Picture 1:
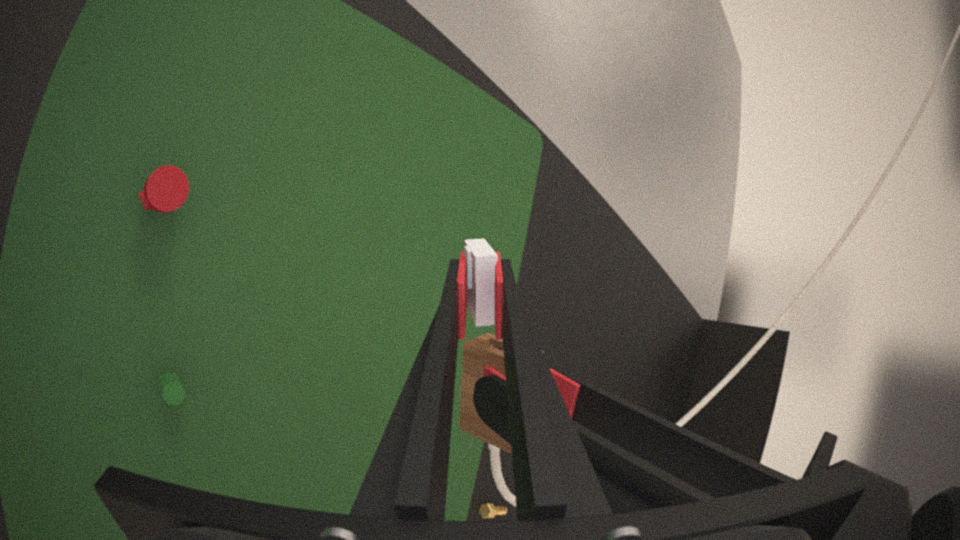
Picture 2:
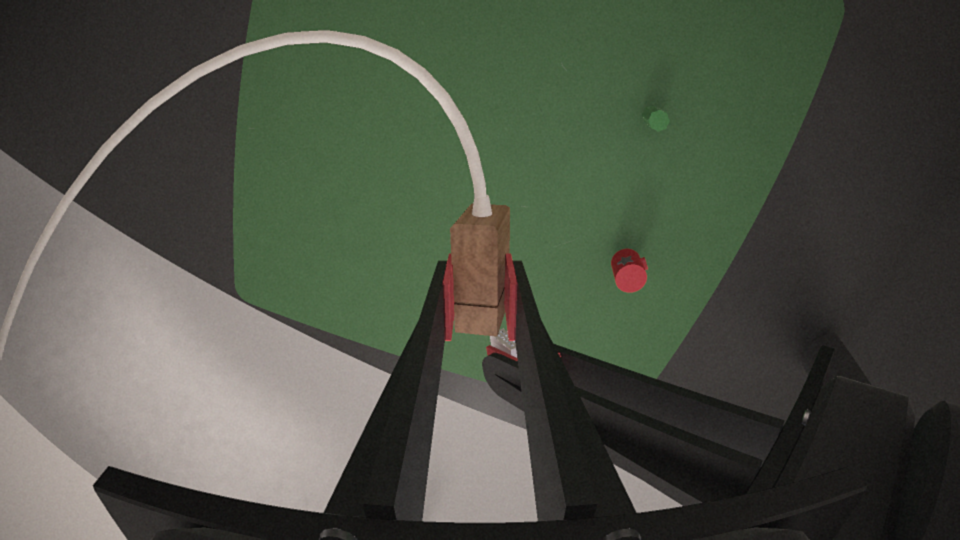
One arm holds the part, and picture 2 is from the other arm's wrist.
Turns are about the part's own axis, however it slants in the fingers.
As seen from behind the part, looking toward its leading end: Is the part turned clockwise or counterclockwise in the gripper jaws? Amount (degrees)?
Counterclockwise, 12°
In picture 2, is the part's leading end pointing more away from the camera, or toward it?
Toward
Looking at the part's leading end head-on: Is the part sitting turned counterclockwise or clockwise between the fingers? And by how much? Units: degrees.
Clockwise, 12°
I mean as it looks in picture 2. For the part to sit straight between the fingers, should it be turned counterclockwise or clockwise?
Counterclockwise
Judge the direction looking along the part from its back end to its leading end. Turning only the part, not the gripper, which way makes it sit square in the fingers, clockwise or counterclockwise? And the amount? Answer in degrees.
Clockwise, 12°
